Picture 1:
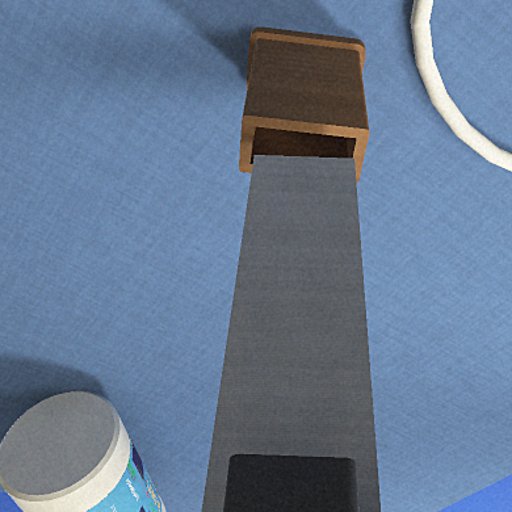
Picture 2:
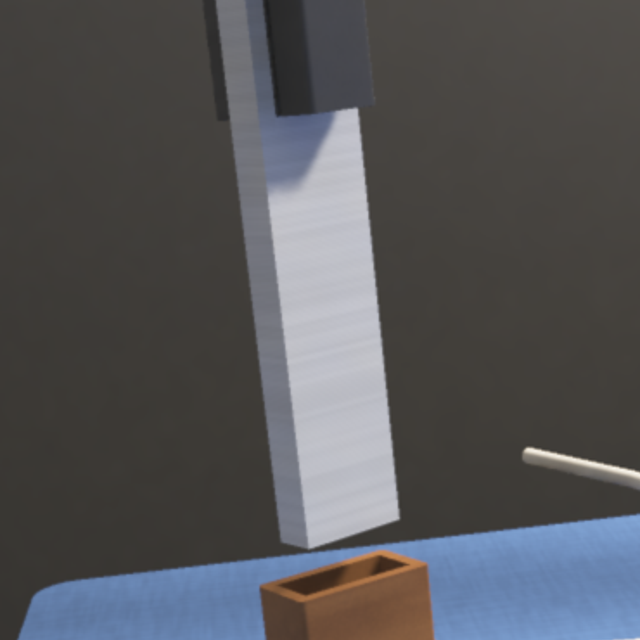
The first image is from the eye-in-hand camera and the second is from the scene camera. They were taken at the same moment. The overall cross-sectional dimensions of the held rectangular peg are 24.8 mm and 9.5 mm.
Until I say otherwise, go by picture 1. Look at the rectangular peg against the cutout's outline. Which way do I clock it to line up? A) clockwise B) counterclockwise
A
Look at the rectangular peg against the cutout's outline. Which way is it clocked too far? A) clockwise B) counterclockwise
B
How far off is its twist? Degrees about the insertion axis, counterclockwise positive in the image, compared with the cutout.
+5
